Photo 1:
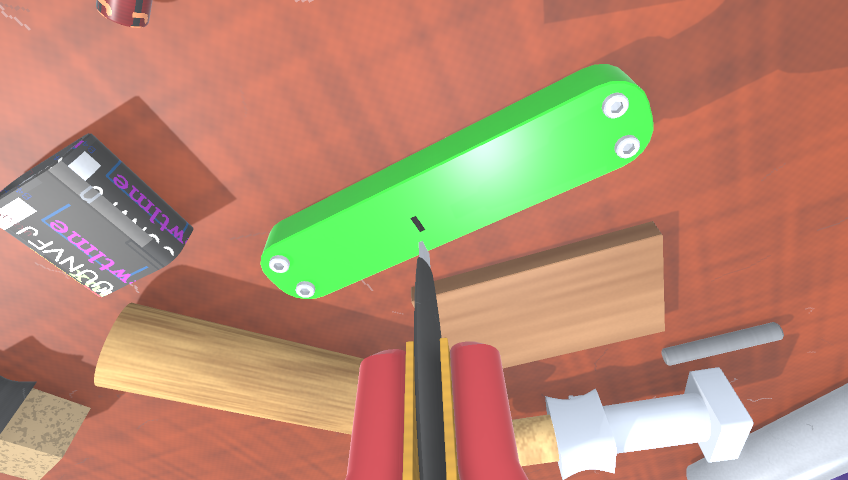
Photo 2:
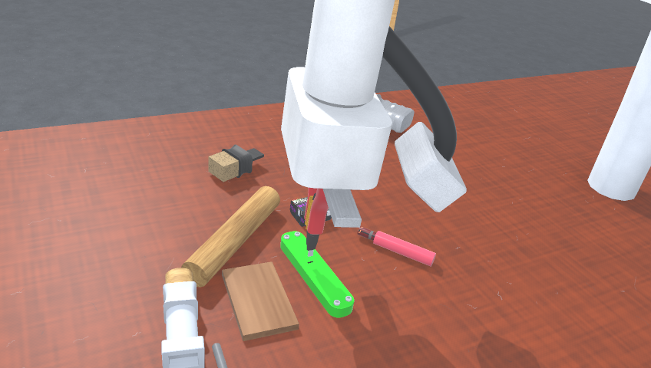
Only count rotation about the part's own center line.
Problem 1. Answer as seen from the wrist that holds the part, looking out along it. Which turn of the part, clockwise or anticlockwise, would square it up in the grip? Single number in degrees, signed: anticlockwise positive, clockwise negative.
-14

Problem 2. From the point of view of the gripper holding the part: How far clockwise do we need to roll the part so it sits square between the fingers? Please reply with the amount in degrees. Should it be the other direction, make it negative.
14

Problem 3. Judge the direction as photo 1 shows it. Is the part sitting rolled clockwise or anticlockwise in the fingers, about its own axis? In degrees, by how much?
anticlockwise, 14°

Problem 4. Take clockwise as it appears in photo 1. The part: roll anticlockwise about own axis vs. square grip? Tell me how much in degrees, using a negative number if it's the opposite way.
14
